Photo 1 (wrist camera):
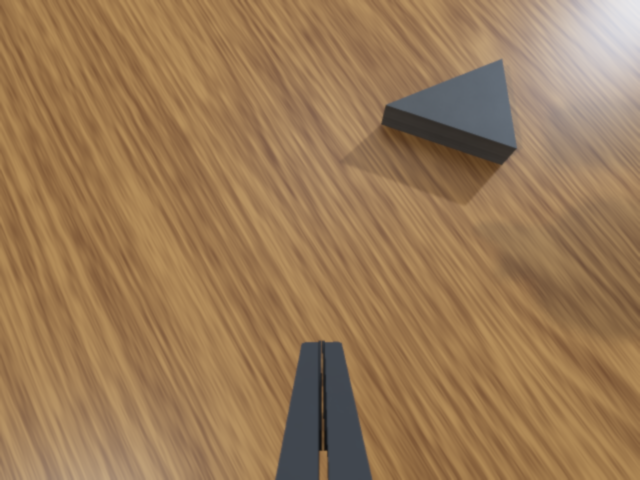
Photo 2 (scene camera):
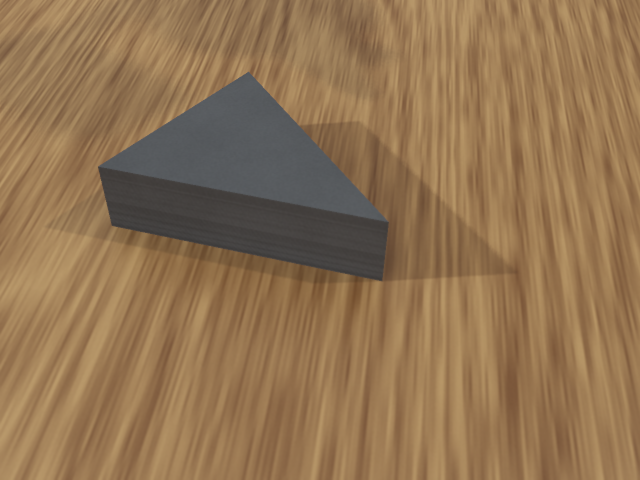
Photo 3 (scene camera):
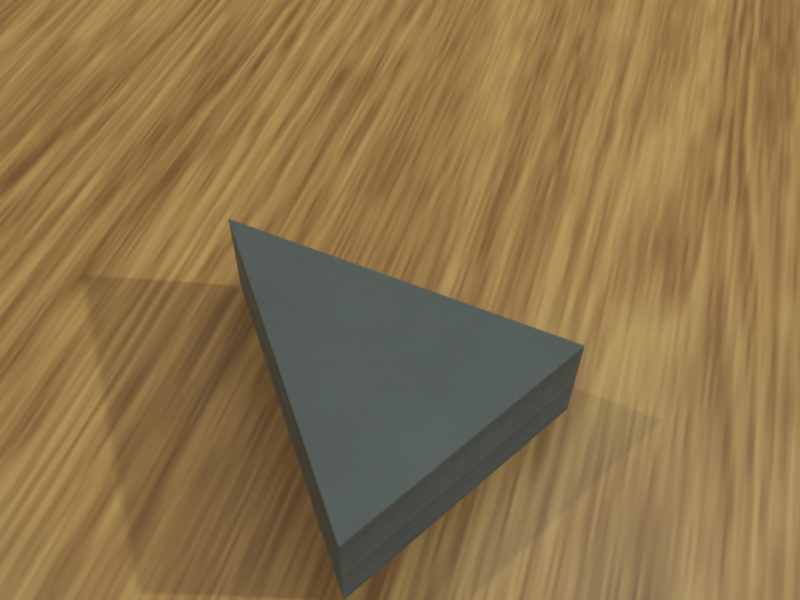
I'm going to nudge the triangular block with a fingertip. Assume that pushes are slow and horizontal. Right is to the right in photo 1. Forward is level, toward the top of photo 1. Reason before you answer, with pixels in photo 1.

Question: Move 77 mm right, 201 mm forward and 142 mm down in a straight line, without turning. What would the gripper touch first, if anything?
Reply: Path of the gripper's tip: (321, 349) to (429, 62)
Height above the table: 170 mm to 29 mm
Nothing is in the way.
Answer: Nothing
